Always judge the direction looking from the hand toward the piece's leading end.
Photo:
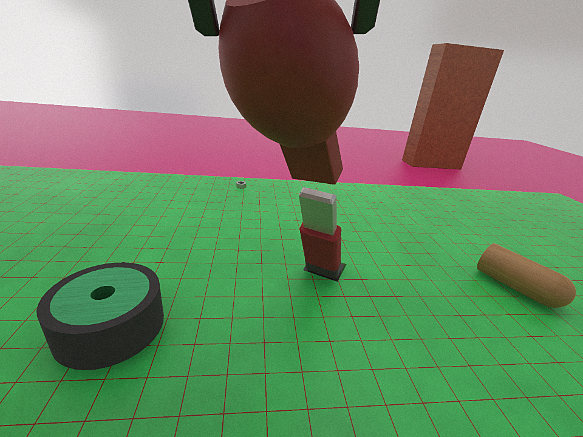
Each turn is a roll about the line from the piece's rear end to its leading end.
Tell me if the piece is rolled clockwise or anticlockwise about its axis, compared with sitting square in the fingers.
clockwise
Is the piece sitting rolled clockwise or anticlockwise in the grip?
clockwise
